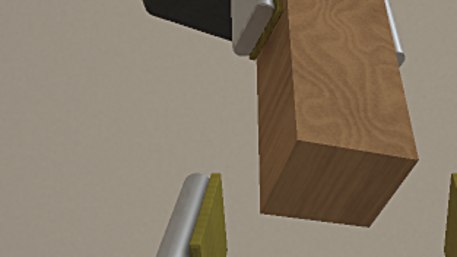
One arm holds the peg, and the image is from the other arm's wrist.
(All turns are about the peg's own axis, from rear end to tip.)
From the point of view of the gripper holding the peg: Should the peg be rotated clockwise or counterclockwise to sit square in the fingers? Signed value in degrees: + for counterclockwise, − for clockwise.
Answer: +8

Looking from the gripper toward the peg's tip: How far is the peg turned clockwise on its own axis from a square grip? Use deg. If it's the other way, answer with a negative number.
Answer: +8

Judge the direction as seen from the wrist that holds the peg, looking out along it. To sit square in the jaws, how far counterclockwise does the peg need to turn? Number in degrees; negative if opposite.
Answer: +8
